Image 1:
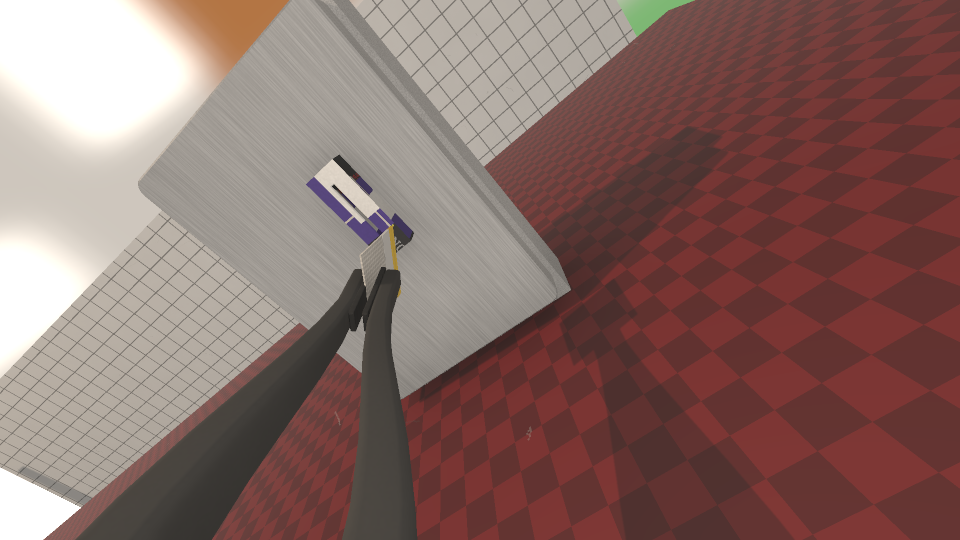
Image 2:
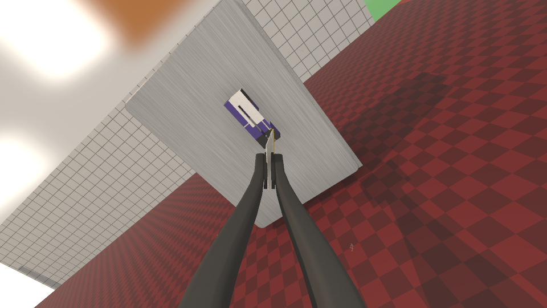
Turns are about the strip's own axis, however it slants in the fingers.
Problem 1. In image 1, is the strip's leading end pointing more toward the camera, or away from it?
away
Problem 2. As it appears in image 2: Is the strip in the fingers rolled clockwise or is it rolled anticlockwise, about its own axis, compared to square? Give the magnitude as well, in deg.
anticlockwise, 4.1°
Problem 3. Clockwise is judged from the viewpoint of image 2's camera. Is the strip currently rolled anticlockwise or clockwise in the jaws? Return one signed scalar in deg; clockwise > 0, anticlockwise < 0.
-4.1
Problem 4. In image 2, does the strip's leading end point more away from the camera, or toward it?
away
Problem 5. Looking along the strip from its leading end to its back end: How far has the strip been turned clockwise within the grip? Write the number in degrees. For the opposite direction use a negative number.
4.1
